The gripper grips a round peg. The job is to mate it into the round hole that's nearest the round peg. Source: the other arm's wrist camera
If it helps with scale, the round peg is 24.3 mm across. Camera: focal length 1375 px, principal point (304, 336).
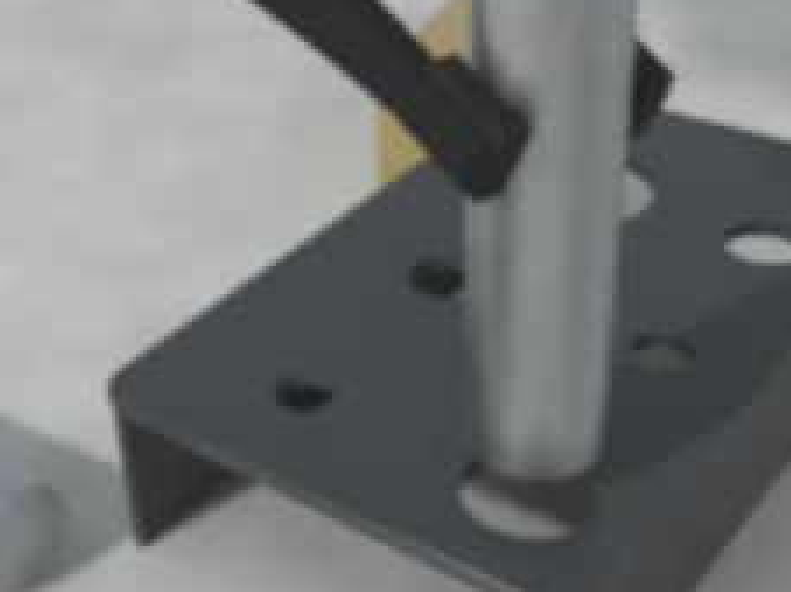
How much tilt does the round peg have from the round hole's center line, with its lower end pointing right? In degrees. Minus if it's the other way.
1
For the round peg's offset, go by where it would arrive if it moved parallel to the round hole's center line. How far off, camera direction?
4 mm too far from the camera.
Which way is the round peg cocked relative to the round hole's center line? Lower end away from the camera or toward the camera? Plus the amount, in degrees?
toward, 1°
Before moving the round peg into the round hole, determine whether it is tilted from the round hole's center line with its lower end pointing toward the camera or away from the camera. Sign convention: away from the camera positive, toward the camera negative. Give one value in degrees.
-1
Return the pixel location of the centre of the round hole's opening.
(531, 488)
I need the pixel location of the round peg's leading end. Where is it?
(534, 435)
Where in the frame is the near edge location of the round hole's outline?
(528, 537)
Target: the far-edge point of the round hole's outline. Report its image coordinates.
(533, 443)
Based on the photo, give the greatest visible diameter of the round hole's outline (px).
145 px
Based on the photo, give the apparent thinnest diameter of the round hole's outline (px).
93 px
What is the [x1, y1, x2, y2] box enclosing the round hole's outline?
[459, 443, 604, 538]
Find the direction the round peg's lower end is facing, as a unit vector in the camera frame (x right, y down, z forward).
[0.06, 0.83, 0.55]
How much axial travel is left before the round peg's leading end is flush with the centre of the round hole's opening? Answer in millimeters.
8 mm
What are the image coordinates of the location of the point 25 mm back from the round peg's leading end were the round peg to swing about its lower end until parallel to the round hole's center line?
(541, 316)
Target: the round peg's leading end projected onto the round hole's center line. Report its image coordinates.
(533, 451)
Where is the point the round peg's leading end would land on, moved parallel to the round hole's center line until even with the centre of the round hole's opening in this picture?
(532, 472)
